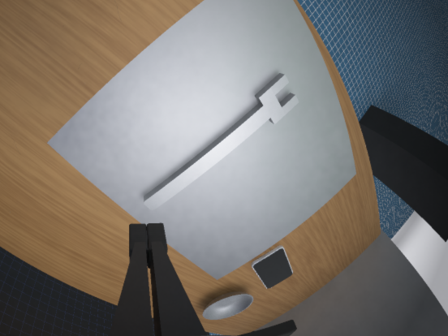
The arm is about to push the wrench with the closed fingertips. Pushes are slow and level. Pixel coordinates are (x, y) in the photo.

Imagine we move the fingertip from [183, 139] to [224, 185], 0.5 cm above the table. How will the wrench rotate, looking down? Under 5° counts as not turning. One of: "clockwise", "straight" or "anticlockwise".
anticlockwise
